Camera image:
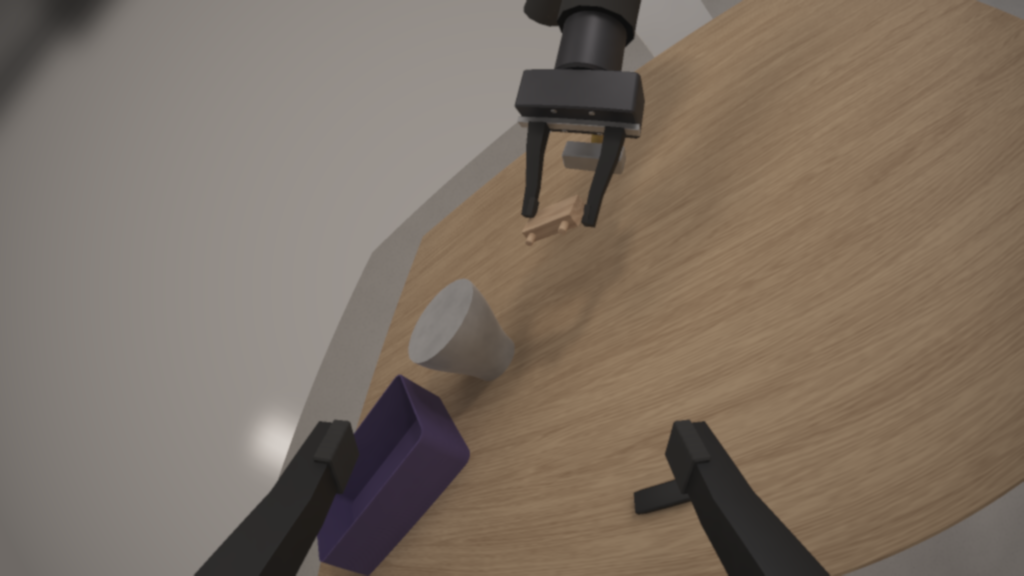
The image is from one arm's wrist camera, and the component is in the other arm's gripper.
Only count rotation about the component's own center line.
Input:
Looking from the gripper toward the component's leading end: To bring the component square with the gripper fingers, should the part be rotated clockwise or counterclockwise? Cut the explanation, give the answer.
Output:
Counterclockwise

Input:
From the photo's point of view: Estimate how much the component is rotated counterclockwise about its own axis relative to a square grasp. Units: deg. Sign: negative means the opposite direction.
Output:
30
